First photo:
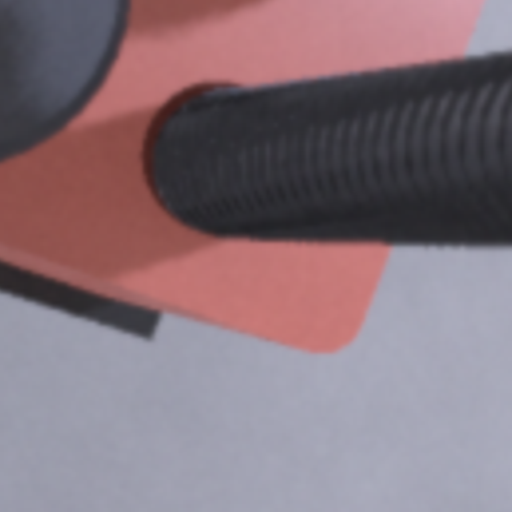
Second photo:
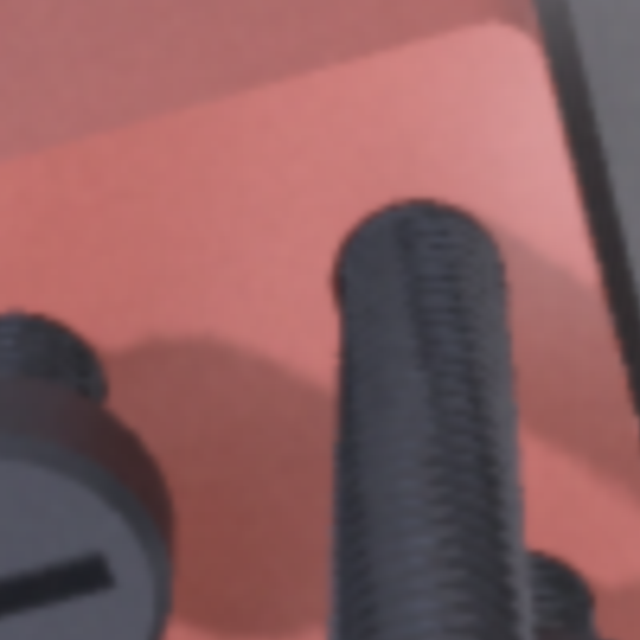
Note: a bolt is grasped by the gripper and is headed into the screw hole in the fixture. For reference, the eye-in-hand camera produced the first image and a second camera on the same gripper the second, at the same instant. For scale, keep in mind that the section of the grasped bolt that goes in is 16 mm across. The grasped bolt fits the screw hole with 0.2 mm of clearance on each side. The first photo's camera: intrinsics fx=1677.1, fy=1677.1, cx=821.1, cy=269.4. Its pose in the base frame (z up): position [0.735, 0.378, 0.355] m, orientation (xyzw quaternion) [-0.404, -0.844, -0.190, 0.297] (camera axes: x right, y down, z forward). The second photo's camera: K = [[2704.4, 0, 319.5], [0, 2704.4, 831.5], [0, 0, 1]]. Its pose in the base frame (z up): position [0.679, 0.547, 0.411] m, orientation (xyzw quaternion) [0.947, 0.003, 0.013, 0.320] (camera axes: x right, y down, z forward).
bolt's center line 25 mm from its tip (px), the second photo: (425, 413)
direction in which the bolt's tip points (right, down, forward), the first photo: [-0.66, -0.03, 0.75]
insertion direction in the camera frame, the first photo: [-0.66, -0.08, 0.75]
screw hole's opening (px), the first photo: (219, 157)
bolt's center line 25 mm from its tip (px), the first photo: (325, 160)
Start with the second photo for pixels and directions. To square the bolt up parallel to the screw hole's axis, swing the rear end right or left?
right
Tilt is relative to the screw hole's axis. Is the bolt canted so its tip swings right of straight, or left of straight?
Right
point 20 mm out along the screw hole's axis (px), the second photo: (428, 381)
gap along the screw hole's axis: 0.5 mm
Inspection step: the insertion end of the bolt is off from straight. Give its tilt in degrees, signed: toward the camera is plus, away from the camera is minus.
2°
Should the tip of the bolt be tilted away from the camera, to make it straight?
Yes
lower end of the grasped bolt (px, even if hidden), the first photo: (223, 165)
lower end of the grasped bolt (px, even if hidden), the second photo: (423, 276)
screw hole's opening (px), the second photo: (417, 280)
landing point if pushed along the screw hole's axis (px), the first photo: (221, 165)
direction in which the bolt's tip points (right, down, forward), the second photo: [0.02, -0.63, 0.77]
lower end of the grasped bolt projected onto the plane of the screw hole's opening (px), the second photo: (422, 273)
